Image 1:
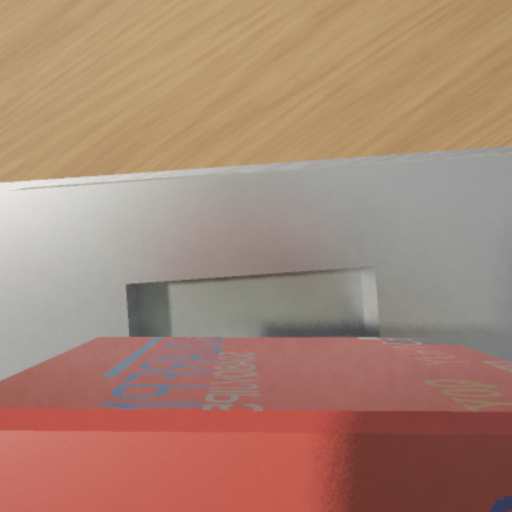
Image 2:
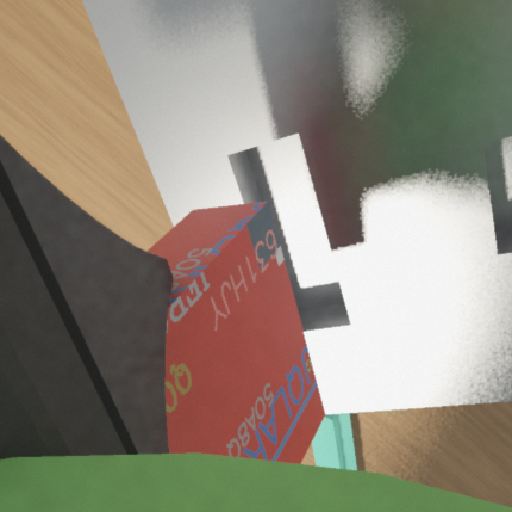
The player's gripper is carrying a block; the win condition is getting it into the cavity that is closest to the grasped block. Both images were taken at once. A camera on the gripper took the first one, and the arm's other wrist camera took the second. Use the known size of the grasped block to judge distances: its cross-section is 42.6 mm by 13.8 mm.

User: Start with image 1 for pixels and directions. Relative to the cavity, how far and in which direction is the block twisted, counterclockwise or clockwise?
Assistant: It's twisted 3.6° clockwise.

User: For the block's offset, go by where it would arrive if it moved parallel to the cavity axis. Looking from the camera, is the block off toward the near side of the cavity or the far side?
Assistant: Far side

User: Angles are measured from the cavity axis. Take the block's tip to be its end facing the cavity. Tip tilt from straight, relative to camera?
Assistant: 11.3° away from the camera.

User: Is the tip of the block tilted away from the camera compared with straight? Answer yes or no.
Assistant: yes

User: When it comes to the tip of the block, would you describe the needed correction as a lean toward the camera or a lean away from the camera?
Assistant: Toward
